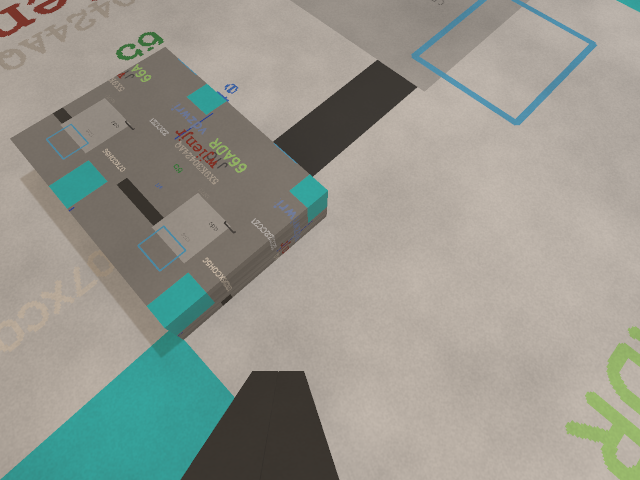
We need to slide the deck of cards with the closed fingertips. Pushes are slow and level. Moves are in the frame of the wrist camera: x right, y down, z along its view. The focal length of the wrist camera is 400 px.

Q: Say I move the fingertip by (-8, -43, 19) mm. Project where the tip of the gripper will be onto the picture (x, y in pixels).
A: (259, 228)

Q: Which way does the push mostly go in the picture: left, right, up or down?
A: up

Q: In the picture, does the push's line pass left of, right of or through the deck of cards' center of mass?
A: Right of it

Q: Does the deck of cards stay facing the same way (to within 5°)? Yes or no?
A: No

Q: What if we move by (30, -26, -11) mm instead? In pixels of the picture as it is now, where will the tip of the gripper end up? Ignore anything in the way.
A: (391, 291)
